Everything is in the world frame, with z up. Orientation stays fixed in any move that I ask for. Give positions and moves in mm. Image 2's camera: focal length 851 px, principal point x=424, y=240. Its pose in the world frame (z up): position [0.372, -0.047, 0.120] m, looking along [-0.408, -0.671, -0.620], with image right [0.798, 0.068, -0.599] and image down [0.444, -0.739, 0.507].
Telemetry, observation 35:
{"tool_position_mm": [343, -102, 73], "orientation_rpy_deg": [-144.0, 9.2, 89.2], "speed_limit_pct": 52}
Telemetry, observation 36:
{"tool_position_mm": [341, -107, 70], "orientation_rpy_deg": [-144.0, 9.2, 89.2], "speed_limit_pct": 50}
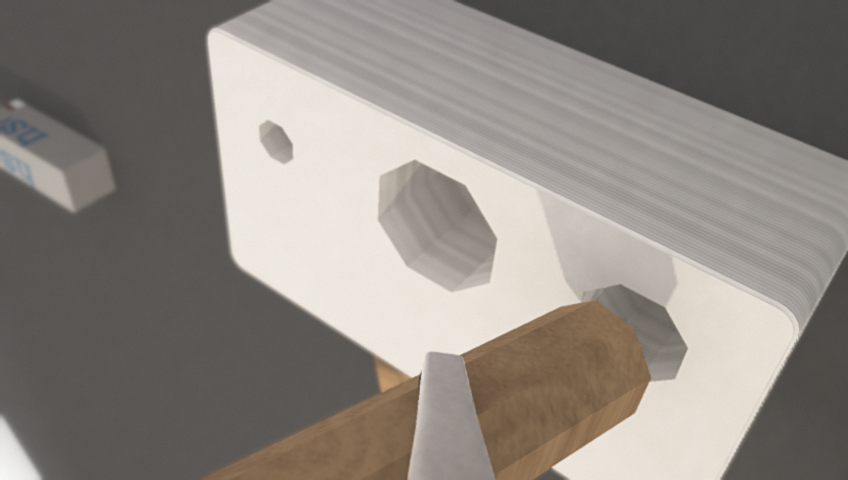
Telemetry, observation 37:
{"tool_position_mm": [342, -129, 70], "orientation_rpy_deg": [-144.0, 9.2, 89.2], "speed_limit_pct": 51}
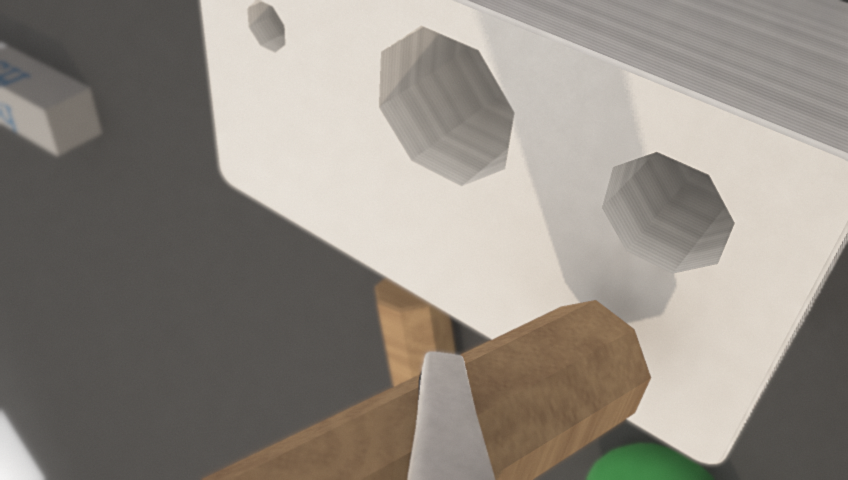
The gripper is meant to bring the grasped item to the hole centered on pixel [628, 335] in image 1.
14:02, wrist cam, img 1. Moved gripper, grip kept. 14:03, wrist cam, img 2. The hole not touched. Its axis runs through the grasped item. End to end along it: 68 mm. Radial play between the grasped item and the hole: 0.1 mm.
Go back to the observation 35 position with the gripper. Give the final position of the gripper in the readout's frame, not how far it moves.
[343, -102, 73]
